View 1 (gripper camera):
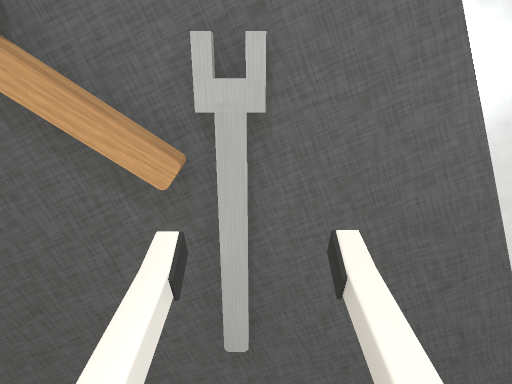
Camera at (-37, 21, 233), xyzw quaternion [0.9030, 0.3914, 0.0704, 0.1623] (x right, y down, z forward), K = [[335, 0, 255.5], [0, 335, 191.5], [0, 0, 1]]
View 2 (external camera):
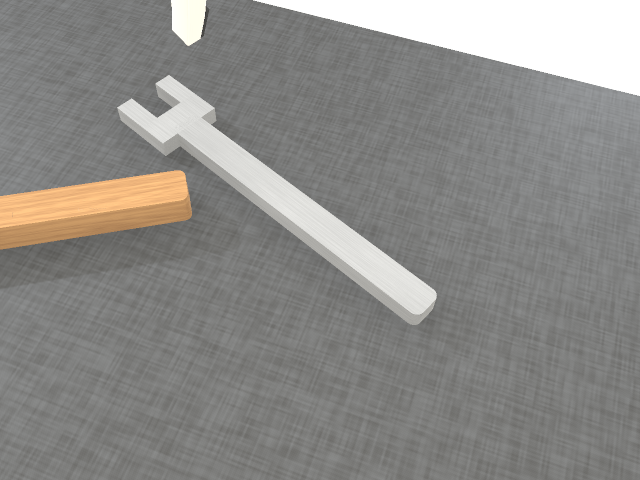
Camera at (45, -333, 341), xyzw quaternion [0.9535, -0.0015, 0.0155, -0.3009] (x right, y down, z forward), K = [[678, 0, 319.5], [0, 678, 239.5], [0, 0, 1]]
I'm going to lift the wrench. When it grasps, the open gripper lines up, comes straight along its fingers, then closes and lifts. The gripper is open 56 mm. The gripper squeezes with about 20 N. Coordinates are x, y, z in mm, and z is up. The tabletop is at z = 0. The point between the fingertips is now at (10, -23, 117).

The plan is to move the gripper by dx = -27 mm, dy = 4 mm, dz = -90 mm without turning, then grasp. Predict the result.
The fingers miss it, and close on air.
